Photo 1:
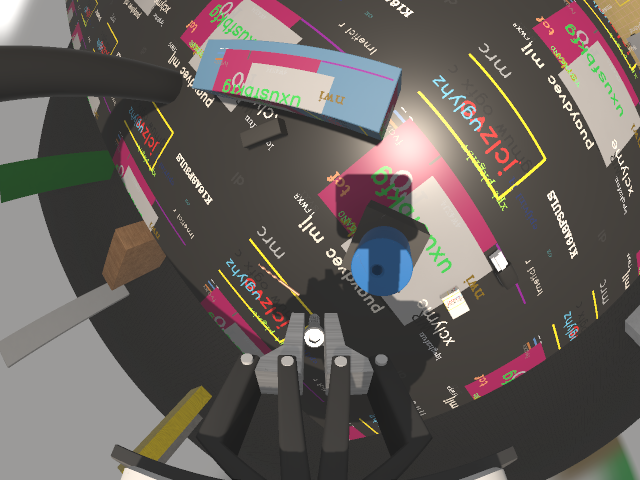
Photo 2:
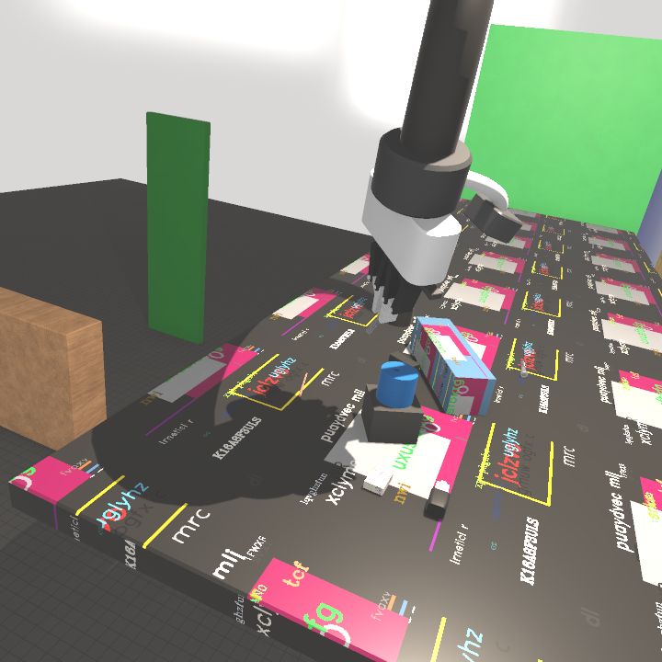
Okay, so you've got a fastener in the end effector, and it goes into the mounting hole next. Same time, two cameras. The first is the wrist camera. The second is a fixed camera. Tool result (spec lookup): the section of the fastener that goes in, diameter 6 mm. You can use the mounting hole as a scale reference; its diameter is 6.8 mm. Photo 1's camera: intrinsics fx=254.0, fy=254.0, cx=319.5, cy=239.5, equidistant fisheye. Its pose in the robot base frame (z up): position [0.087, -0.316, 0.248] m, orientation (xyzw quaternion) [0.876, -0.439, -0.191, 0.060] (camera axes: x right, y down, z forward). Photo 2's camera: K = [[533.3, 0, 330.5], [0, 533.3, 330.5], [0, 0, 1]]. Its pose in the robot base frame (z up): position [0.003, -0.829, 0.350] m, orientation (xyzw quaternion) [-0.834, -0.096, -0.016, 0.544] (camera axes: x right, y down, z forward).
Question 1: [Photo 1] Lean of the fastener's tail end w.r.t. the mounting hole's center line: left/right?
Right
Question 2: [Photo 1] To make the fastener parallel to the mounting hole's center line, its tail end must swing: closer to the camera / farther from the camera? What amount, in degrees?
Farther, 27 deg
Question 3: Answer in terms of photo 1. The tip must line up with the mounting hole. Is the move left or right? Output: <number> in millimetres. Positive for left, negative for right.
-23.8
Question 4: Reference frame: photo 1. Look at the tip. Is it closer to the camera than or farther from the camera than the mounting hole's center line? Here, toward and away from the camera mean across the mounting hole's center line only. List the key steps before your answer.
Photo 1: tip at (314,318), mounting hole at (377,271)
Photo 2: tip at (368,332), mounting hole at (397,369)
Let g be the gap along the axis, d the offset away from photo 1's camera, and s the offset to the right in photo 1
s ≈ -23.8 mm
In photo 1 it looks 33.6 mm out along the axis: 0.39 g + 0.9 d + 0.18 s = 33.6
In photo 2 it looks 30.6 mm out along the axis: 0.89 g - 0.16 d - 0.42 s = 30.6
Solving: g = 28.5 mm, d = 29.7 mm
Answer: Farther
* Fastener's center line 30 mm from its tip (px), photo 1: (314,331)
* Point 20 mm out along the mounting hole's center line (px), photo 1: (374,285)
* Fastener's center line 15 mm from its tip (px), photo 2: (377,321)
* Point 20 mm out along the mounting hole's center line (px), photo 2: (400,351)
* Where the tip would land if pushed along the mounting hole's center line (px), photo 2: (363,356)
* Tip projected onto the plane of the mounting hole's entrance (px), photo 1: (327,295)
